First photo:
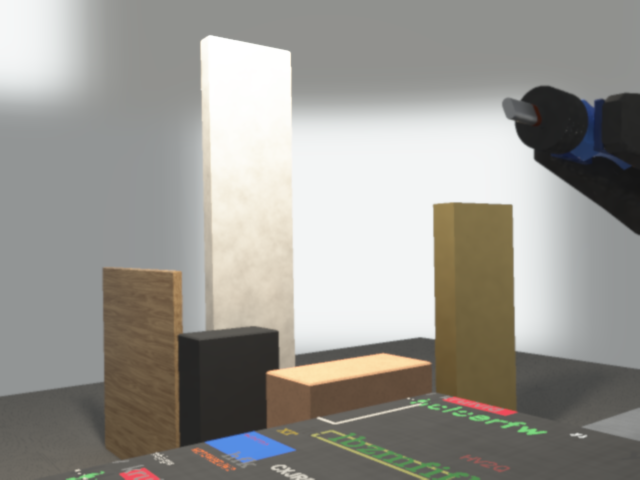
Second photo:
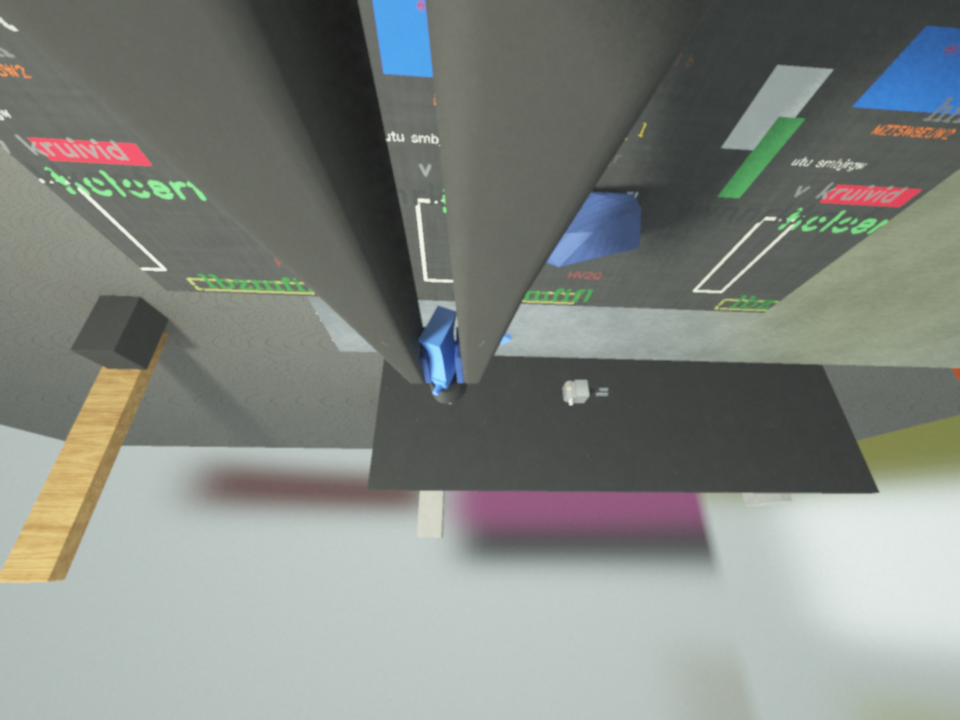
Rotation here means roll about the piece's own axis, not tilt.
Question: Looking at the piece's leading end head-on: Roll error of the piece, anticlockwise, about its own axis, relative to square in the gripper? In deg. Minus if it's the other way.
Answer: 21
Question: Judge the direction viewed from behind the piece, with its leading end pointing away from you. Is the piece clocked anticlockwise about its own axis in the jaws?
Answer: No
